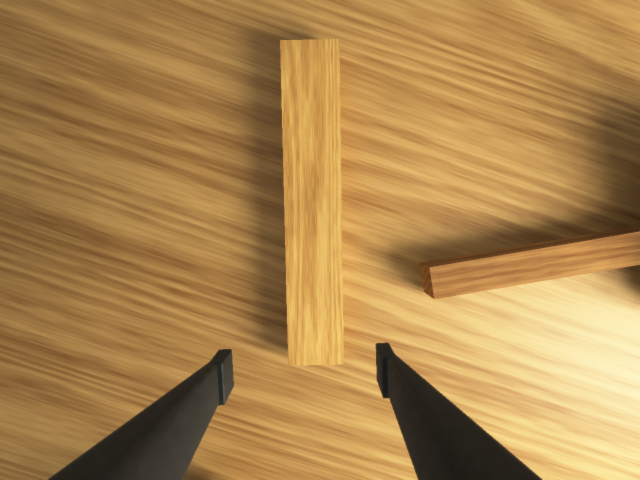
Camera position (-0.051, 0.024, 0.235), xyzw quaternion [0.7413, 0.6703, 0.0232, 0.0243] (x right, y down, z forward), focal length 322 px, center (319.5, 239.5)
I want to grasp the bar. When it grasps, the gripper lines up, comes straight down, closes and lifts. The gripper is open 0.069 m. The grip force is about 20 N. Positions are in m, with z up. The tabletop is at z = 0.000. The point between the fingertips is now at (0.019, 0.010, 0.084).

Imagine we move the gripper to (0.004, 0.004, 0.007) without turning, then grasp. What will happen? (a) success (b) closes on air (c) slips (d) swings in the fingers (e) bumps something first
a

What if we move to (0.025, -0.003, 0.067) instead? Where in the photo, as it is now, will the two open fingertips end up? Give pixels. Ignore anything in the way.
(218, 366) and (347, 361)

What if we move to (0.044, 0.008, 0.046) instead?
(250, 380) and (364, 375)
